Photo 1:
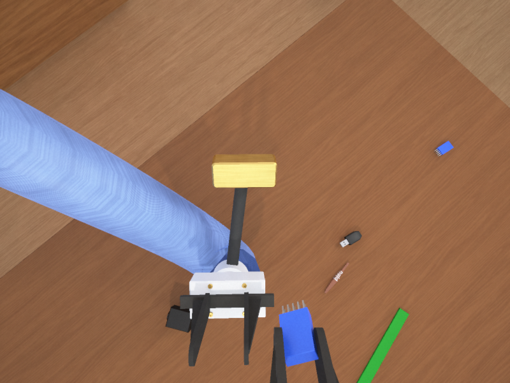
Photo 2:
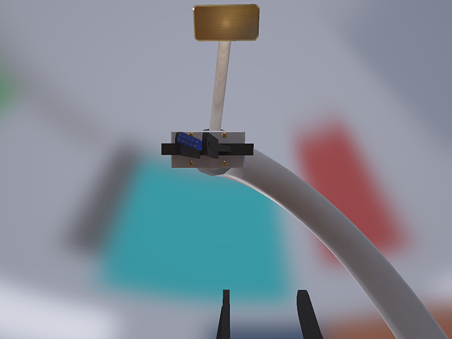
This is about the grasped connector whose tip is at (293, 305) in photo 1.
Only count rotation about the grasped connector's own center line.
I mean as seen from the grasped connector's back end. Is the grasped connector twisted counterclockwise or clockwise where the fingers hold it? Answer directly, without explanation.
counterclockwise

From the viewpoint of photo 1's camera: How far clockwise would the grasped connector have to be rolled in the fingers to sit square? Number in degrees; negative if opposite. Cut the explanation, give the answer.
+21
